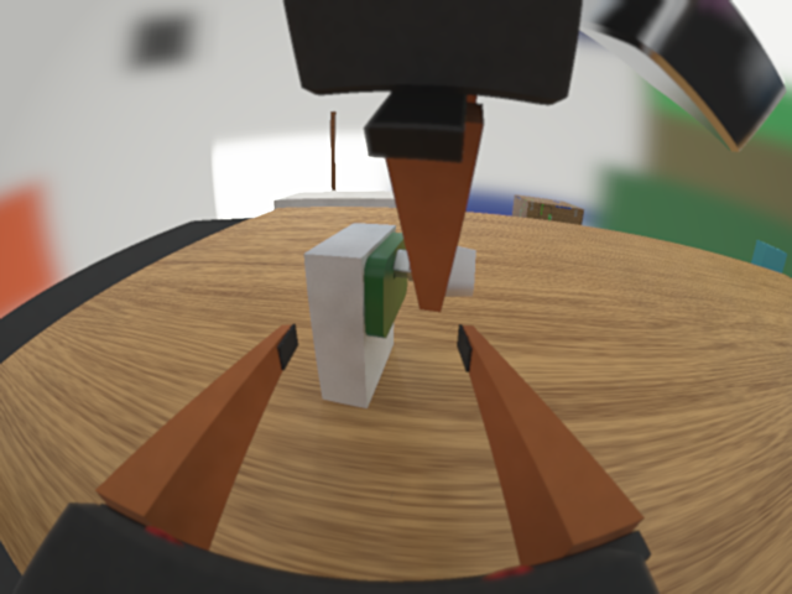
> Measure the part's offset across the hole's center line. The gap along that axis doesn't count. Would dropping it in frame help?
Yes
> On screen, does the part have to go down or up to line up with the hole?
Down
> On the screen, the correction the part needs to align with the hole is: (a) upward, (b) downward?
(b) downward
